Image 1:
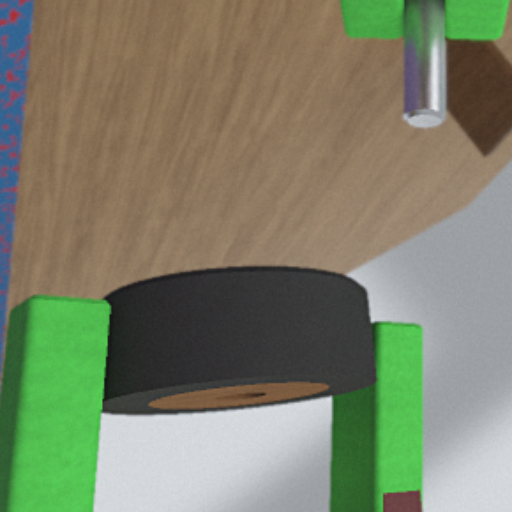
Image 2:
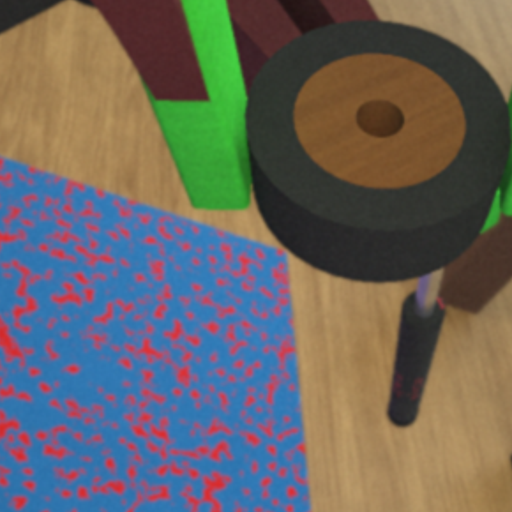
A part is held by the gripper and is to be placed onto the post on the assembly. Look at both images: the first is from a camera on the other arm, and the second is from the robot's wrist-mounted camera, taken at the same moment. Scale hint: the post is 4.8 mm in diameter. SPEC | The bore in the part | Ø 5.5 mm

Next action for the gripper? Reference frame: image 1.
Swing the part's rear end 6 degrees left and 5 degrees to the far side, pivoting on its leading end. Shift the part 20.8 mm right and 9.9 mm to the near side. Then push it straight on.
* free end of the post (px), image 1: [424, 121]
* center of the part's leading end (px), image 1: [236, 300]
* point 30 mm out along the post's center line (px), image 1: [425, 391]
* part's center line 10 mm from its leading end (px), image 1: [241, 386]
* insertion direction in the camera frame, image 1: [-0.01, -0.98, 0.20]
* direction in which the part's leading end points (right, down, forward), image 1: [-0.13, -0.96, 0.27]
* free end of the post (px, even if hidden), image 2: [456, 148]
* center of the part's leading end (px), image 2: [373, 183]
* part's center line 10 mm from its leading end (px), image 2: [379, 125]
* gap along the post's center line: 19.2 mm
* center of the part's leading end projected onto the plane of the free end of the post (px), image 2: [370, 255]
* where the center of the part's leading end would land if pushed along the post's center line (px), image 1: [244, 142]
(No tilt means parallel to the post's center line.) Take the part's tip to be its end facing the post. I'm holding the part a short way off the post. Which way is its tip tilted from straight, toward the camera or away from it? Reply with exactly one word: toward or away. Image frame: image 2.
toward
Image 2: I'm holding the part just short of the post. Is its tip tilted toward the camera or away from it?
Toward the camera.
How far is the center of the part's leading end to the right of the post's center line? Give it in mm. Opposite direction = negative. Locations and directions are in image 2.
-11.0
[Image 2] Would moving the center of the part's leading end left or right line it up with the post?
right
